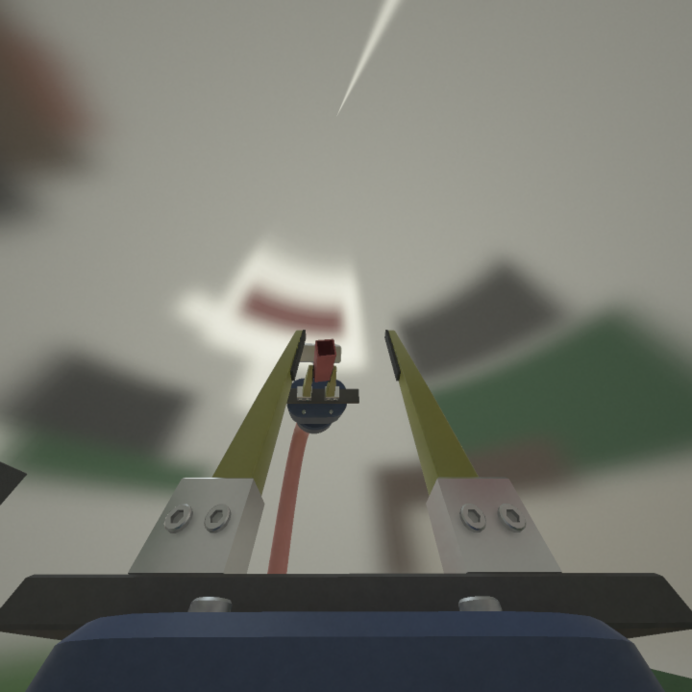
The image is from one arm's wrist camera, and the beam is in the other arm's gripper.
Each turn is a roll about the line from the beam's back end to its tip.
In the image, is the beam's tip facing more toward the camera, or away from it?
toward
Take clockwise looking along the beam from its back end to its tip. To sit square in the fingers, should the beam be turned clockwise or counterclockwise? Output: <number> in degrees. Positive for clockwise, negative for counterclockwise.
-8
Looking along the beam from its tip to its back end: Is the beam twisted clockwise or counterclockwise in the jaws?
counterclockwise
